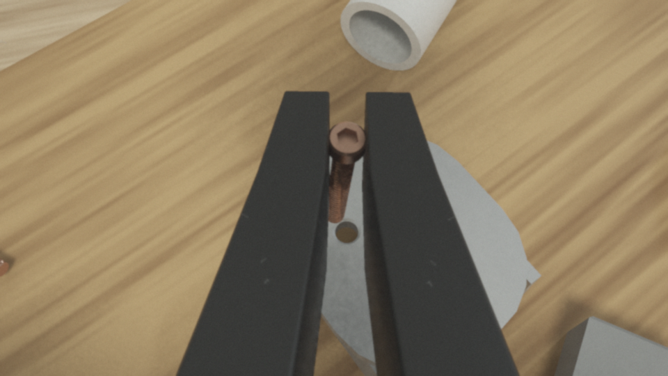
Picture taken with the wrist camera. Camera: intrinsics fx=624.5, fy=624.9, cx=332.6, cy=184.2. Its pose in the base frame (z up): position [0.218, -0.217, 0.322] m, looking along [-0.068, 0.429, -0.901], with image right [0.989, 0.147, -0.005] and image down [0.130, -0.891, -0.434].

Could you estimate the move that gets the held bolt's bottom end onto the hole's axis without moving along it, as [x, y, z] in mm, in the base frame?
[2.5, 0.2, 0.0]

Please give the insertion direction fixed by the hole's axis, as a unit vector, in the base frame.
[0.00, 0.00, -1.00]

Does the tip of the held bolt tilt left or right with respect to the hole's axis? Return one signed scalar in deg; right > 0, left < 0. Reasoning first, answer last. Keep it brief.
Tip at [334, 214]
30 mm back along its center line: [346, 141]
If it were straight, that would be at [334, 139]
The difference has a component of 12.9 px right
At about 6.41 px/mm, that's 12.9 / 6.41 = 2.0 mm
Its top leans asin(2.0 / 30) = 4° that way, so its tip points left
Answer: -4

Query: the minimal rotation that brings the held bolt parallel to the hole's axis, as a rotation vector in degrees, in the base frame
[0, -4, 0]

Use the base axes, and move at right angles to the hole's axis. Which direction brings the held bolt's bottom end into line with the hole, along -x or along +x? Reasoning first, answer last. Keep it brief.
Move right ≈ 2.5 mm, along [0.99, 0.13, 0.00]
Move farther from the camera ≈ -0.1 mm, along [-0.13, 0.99, 0.00]
x: 2.5 × 0.99 + -0.1 × -0.13 = 2.5 mm
Answer: +x

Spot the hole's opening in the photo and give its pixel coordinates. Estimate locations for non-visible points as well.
[346, 231]

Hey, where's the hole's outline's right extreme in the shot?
[358, 231]

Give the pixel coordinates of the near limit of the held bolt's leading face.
[334, 223]

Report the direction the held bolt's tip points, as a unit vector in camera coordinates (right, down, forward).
[-0.06, 0.43, 0.90]

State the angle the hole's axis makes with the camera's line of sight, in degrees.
22 degrees

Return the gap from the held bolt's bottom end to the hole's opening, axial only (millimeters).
8.5 mm

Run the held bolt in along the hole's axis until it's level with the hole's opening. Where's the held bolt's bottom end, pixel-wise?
[334, 230]

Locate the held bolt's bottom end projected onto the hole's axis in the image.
[347, 215]
